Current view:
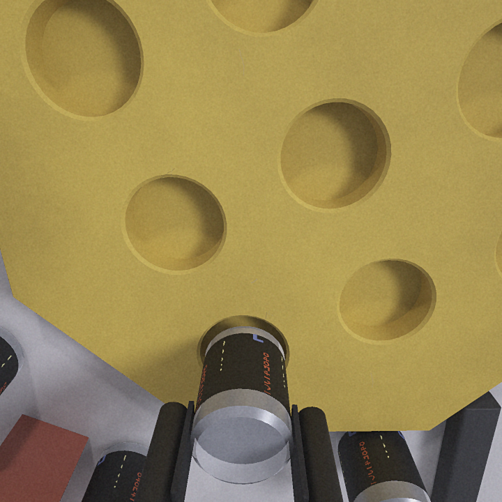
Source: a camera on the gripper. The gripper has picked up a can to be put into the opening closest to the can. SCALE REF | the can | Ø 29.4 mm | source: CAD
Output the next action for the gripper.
It's lined up and straight, so slide it straight in.
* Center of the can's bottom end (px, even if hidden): (244, 356)
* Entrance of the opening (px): (243, 355)
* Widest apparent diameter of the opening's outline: 87 px
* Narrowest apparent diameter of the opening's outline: 72 px
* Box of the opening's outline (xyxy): [199, 317, 286, 389]
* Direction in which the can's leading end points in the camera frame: [0.01, -0.38, 0.92]
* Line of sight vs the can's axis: 37°
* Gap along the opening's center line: 0.2 mm
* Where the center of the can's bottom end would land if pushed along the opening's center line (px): (244, 356)
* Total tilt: 0°
